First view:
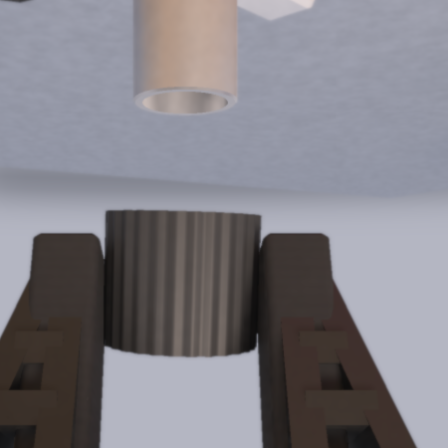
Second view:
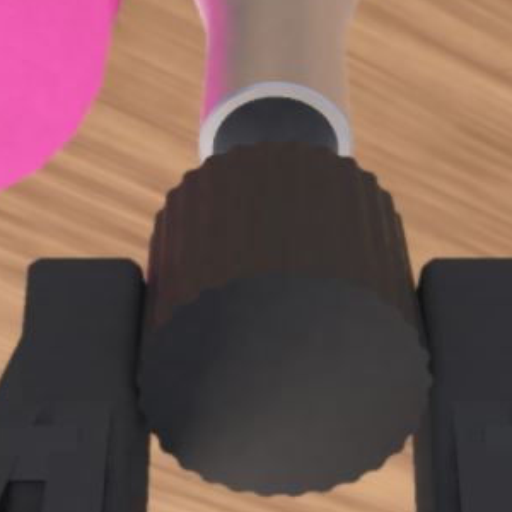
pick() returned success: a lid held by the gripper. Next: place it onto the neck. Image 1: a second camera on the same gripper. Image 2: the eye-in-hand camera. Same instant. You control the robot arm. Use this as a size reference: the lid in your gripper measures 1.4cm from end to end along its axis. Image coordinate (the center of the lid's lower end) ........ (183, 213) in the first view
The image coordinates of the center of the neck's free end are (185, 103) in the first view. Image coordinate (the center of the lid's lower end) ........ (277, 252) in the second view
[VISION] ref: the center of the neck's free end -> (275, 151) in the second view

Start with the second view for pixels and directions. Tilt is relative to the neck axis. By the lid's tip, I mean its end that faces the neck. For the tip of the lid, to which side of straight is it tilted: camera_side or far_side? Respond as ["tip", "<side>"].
["tip", "far_side"]
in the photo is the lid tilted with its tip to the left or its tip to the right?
left
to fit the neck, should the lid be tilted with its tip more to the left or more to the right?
right
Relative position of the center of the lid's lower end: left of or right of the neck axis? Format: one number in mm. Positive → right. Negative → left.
0.2
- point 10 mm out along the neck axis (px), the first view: (185, 194)
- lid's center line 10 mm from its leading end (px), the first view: (180, 304)
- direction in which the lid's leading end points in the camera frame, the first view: [0.03, -1.00, -0.08]
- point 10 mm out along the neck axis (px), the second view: (275, 233)
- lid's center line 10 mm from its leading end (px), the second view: (282, 344)
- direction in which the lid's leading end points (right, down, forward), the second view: [-0.03, -0.62, 0.78]
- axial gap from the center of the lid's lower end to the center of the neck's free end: 12.0 mm
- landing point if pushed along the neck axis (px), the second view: (278, 152)
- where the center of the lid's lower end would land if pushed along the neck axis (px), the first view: (183, 103)
